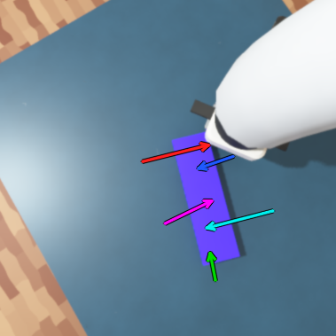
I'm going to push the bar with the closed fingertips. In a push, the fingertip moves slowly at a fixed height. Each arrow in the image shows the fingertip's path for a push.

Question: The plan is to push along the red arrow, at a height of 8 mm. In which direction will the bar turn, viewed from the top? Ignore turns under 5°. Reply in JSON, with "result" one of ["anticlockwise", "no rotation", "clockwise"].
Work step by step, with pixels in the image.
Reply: The push goes from [142, 161] to [208, 145].
In the image, it goes mostly right.
The center of mass is at [204, 196].
The push's line passes above the center of mass.
Pushing right, above the center of mass, turns it clockwise.
Answer: {"result": "clockwise"}
